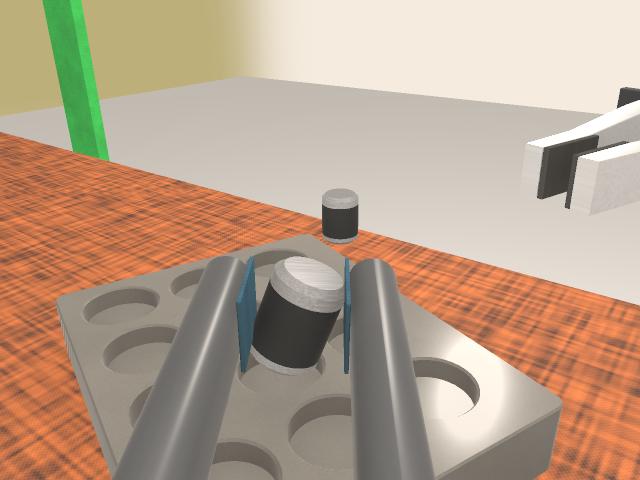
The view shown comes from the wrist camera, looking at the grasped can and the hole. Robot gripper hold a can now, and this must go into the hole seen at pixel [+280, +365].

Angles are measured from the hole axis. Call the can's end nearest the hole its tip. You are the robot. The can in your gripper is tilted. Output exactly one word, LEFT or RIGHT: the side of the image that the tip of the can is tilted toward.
LEFT
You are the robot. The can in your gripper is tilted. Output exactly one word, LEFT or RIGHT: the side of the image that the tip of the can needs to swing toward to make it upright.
RIGHT
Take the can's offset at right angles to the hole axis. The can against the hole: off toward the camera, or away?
toward the camera
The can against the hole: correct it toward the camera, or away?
away
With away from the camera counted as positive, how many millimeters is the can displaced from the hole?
-14.7 mm
